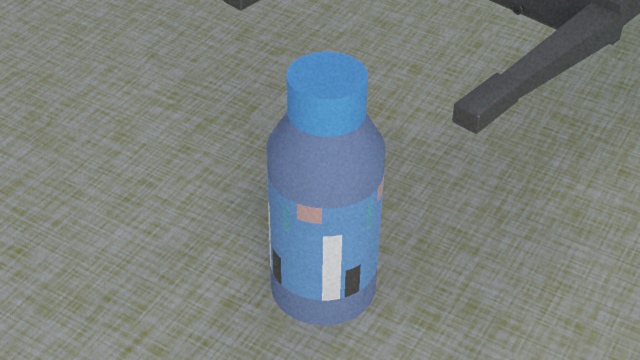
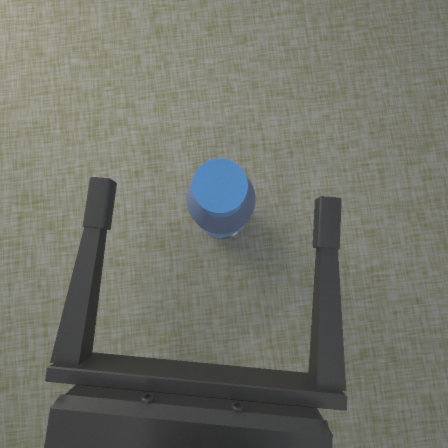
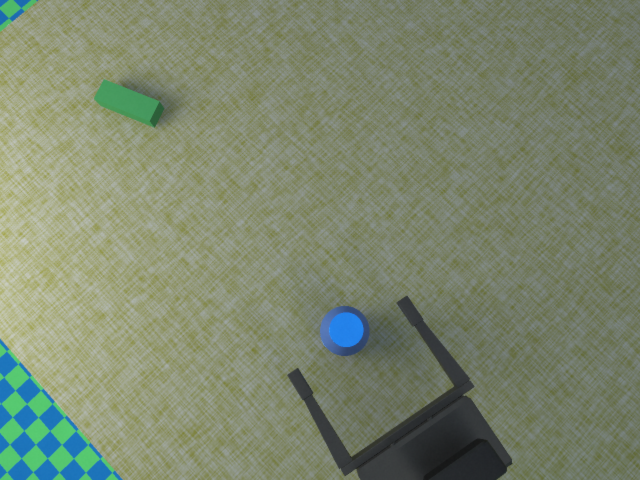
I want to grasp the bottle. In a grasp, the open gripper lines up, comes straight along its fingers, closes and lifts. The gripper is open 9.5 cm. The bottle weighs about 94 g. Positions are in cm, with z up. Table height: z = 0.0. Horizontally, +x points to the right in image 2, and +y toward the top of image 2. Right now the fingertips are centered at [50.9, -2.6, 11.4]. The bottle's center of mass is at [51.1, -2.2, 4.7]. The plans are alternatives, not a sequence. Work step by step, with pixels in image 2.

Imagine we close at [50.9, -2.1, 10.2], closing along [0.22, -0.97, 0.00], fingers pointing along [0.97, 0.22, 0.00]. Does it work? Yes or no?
Open fingertips: [195, 101] and [235, 277]
Their height above the table: 10.2 cm
Way in: clear.
The fingers overlap it by 1.2 cm from their tips.
Width at the pads: 2.7 cm
Once gripped, the pads press on it about 15° from head-on.
Weight: about 94 g
Center of mass: [221, 206]
The pads can hold that.
Answer: Yes

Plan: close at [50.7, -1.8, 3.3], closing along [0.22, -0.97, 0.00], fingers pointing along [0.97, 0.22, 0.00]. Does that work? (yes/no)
Open fingertips: [203, 148] and [229, 263]
Their height above the table: 3.3 cm
Way in: clear.
The fingers overlap it by 1.8 cm from their tips.
Width at the pads: 4.1 cm
Once gripped, the pads press on it about 15° from head-on.
Weight: about 94 g
Center of mass: [221, 206]
The pads can hold that.
Answer: yes
